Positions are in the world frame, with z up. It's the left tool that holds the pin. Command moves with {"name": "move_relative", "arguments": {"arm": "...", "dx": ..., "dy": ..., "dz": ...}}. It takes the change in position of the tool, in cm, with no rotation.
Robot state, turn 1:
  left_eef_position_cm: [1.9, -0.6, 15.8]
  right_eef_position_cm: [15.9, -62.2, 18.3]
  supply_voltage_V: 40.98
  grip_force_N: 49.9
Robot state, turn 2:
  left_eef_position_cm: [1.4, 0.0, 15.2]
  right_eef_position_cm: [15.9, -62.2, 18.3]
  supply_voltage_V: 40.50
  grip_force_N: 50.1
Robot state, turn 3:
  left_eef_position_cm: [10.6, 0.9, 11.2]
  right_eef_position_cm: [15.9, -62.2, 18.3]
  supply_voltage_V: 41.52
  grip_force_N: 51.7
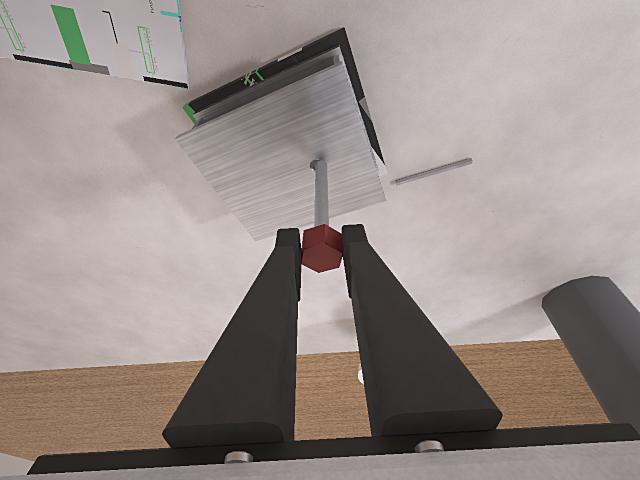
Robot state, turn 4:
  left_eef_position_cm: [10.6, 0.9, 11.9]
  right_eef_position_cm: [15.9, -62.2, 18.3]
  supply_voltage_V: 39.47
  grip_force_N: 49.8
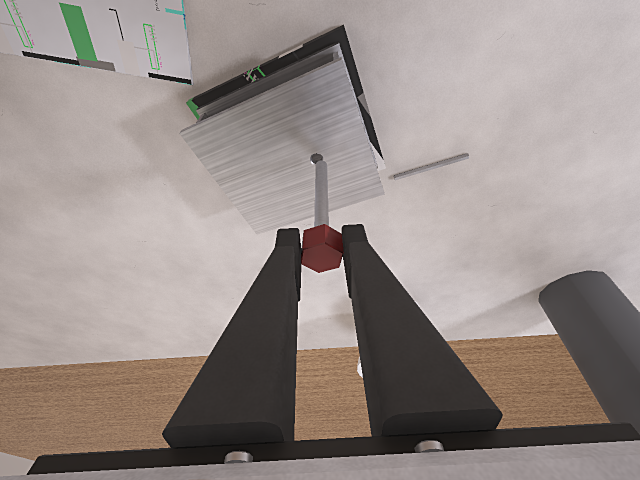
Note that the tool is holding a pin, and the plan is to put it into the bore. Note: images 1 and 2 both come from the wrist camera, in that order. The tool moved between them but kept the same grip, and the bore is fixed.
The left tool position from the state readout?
[10.6, 0.9, 11.9]
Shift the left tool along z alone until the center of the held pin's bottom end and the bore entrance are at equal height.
{"name": "move_relative", "arguments": {"arm": "left", "dx": 0.0, "dy": 0.0, "dz": -1.2}}
